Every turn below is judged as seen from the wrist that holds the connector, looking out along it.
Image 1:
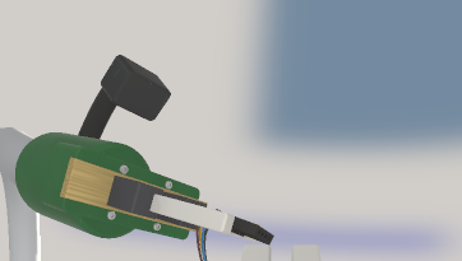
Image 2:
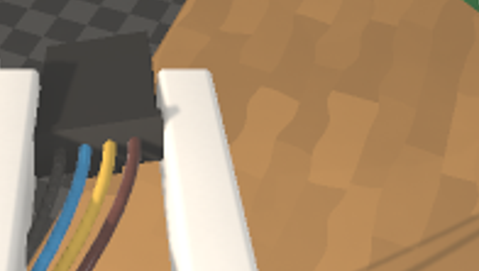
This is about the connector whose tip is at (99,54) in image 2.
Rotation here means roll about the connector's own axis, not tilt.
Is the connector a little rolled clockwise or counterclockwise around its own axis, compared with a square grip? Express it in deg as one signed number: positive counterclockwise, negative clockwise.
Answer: 10
